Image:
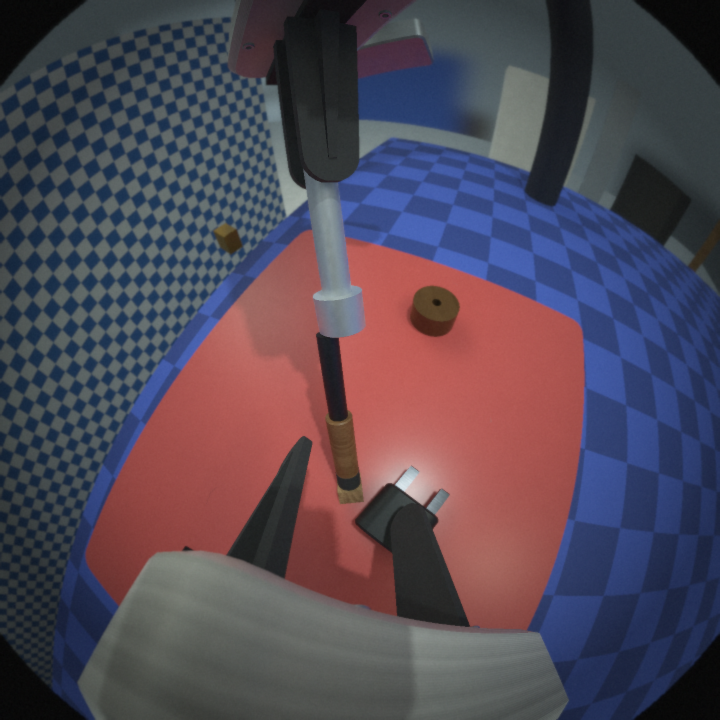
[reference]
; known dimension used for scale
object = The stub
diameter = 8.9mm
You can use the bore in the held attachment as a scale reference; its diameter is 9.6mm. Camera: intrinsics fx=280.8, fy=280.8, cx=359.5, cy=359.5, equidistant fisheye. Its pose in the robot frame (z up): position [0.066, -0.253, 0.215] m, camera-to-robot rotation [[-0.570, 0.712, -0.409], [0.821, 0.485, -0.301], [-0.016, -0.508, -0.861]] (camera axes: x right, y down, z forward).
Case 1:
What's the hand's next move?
Swing the held attachment's back end 2 degrees to the right and 3 degrees further from the camera, pivoting on its leading end. Shift the held attachment 6.4 mm to the left and 2.4 mm nearer to the camera. Then slide it straight on.
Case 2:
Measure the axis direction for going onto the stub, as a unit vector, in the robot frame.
[0.41, 0.36, -0.84]
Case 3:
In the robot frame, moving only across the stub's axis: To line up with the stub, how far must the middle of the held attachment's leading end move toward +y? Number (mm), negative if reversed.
-3.2
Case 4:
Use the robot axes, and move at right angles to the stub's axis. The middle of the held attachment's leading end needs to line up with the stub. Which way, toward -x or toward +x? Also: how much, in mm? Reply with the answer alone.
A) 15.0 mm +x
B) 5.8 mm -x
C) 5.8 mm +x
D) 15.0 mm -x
C
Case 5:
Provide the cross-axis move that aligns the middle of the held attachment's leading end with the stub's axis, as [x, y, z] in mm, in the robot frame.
[5.8, -3.2, 1.4]
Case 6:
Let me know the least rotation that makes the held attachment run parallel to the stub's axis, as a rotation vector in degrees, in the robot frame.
[1, -4, -1]
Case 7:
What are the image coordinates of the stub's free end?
[327, 333]
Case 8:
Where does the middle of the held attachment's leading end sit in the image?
[342, 327]
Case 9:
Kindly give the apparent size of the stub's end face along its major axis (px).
22
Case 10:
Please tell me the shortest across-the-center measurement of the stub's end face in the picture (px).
8
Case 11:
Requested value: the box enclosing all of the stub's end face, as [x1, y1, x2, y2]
[315, 329, 338, 337]
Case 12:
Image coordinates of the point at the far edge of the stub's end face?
[326, 329]
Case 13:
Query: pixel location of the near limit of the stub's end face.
[327, 337]
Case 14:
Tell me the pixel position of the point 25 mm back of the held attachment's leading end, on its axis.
[333, 266]
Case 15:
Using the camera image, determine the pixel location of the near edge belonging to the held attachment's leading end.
[344, 337]
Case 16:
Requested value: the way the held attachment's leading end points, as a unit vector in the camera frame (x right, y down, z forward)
[0.11, 0.86, 0.50]
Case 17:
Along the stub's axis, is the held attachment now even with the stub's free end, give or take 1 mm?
Yes
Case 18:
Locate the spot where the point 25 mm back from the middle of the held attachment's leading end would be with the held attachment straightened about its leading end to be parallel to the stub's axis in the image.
[336, 265]
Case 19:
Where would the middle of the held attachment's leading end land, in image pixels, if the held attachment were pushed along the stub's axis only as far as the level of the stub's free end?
[342, 329]
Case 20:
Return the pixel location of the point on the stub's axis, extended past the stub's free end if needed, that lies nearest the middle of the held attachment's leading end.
[326, 331]
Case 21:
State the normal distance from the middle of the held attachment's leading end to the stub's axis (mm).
6.8
